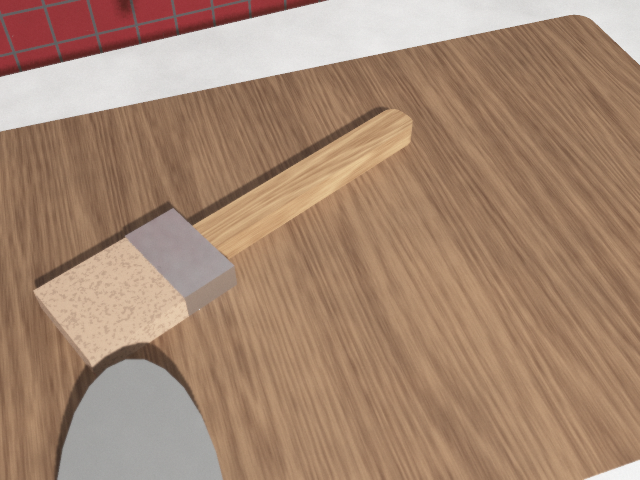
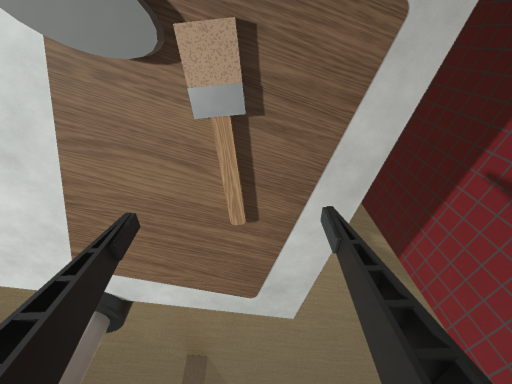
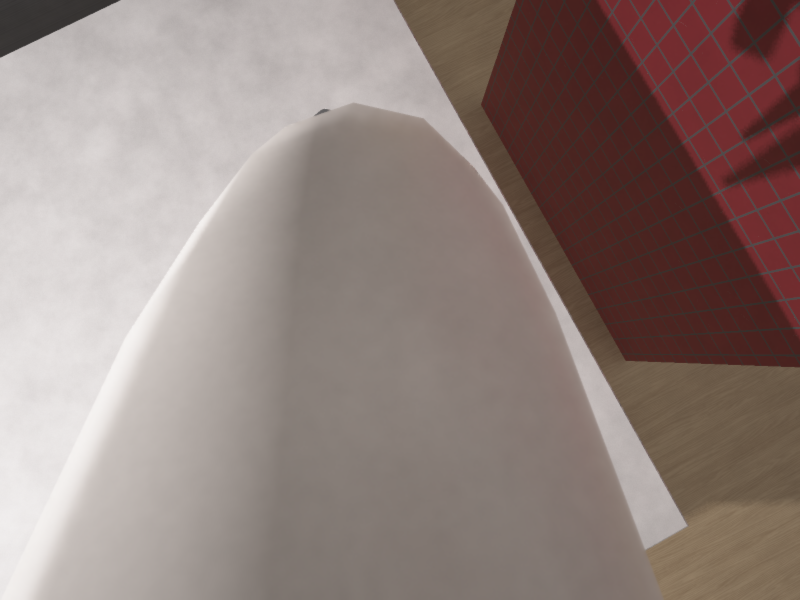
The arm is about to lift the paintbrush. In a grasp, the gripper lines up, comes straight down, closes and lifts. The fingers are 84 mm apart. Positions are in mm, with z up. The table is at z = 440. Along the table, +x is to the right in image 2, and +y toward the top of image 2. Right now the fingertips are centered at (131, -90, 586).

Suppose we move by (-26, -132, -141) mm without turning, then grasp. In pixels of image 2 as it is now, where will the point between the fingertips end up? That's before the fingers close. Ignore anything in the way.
(222, 228)

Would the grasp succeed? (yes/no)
no

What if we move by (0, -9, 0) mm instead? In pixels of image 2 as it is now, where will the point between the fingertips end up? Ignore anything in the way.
(231, 231)

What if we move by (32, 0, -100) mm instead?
(277, 137)
